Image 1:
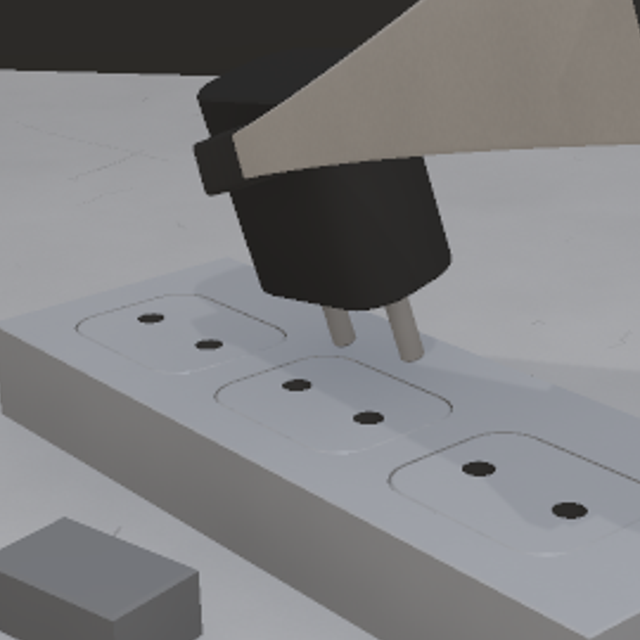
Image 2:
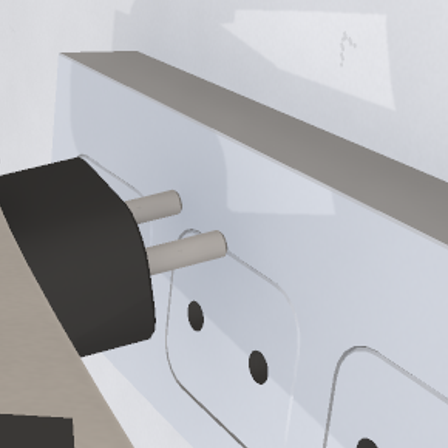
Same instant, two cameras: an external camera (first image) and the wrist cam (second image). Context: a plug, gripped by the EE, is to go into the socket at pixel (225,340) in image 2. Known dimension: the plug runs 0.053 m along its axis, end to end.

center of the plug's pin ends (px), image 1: x=378, y=350
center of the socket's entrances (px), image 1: x=332, y=401
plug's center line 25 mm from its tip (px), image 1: x=339, y=224
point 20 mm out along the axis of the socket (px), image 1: x=329, y=291
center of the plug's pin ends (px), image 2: x=199, y=220
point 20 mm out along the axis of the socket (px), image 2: x=116, y=355
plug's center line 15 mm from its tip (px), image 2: x=114, y=242
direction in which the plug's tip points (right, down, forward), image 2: [0.96, -0.22, 0.15]
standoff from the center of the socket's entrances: 2 mm
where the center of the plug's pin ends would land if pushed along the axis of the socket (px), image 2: x=209, y=219
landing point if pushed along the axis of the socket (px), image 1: x=378, y=360
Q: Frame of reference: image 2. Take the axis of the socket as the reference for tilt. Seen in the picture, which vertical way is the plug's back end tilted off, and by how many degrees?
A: Down, 8°
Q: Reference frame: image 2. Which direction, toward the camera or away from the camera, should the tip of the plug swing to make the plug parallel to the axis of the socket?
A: away
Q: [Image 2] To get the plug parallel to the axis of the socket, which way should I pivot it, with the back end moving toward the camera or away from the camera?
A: toward
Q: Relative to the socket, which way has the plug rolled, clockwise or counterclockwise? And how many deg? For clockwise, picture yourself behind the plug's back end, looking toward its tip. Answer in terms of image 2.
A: 0°
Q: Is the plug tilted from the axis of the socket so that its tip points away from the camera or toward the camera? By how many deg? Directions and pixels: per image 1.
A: 2° away
